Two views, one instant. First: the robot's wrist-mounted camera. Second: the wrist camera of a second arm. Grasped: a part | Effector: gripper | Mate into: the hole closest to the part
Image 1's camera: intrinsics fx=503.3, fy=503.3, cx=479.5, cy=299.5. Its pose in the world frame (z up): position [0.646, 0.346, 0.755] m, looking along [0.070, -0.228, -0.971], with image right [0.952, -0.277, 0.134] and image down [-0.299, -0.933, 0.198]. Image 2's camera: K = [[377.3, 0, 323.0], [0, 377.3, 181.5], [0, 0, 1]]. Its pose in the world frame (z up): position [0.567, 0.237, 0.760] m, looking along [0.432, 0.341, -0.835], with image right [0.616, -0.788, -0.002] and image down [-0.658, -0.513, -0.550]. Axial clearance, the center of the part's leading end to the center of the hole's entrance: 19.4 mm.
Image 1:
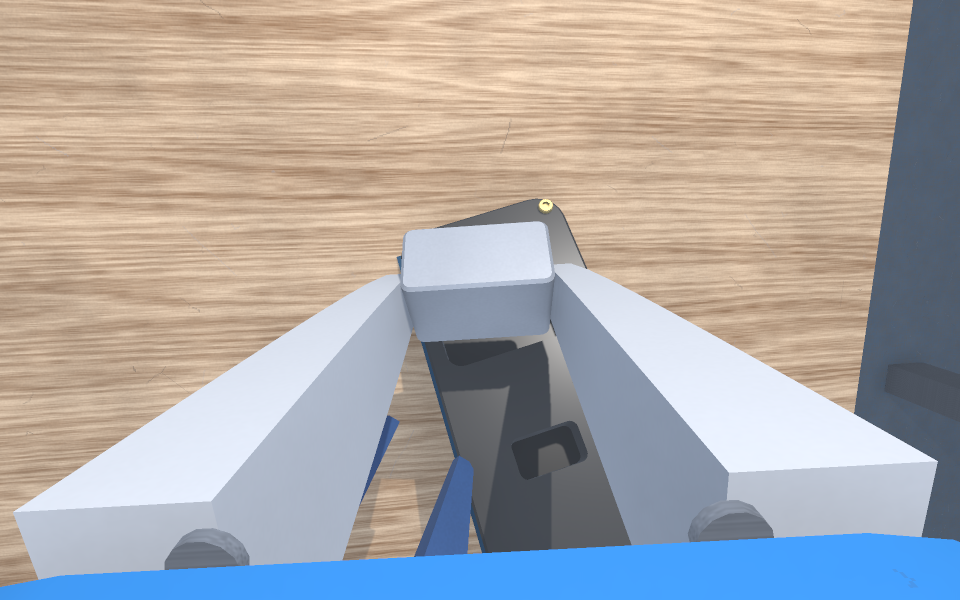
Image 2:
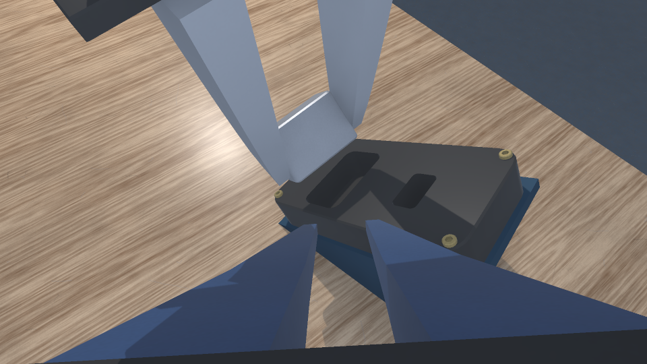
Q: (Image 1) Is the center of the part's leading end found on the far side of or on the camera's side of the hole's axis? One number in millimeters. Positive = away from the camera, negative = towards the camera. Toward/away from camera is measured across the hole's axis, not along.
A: -4.5
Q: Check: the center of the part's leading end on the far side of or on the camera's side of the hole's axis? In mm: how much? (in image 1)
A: 4.5 mm to the camera's side
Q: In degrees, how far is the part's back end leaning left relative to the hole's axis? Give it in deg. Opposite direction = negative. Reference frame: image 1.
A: 1
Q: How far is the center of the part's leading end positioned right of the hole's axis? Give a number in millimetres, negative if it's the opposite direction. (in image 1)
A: -6.2
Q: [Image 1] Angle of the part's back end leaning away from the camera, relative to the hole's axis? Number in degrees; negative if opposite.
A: 14
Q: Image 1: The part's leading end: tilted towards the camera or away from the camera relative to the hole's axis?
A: towards
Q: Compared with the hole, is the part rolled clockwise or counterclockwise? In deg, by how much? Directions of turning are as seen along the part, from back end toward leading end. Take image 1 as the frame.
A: 15° clockwise
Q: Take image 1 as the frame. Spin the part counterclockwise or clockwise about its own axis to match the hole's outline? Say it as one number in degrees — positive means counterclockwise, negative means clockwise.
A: 15
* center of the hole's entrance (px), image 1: (501, 315)
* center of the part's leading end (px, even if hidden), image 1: (481, 310)
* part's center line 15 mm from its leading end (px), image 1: (478, 280)
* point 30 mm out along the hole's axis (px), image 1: (501, 281)
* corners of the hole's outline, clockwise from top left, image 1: (429, 300), (549, 263), (575, 329), (450, 370)
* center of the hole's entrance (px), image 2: (342, 177)
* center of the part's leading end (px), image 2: (322, 158)
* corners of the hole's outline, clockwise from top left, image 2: (349, 150), (383, 154), (334, 209), (302, 200)
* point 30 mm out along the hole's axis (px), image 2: (318, 132)
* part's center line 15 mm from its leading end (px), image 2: (305, 133)
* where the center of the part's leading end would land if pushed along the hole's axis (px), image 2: (338, 187)
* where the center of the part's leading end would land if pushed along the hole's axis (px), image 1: (483, 328)
